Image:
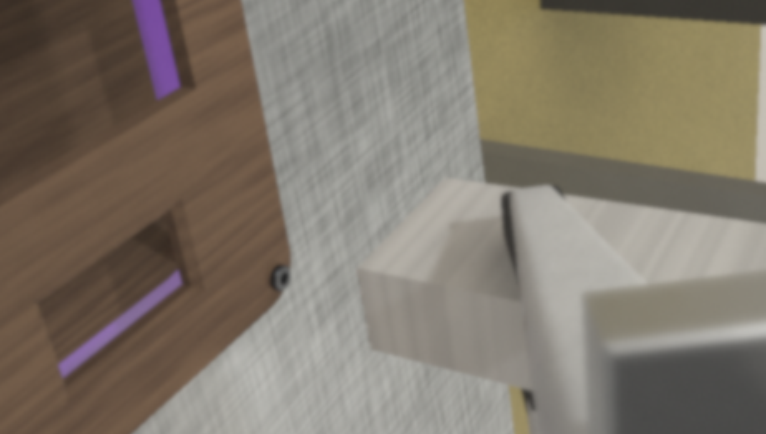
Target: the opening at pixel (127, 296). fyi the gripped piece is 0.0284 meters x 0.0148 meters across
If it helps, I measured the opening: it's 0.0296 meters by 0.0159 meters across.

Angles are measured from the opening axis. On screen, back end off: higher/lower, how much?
Higher, 2°
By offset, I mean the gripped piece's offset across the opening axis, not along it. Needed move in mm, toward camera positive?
18 mm
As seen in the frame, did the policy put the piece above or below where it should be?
Above
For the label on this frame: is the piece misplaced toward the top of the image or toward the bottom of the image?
Top
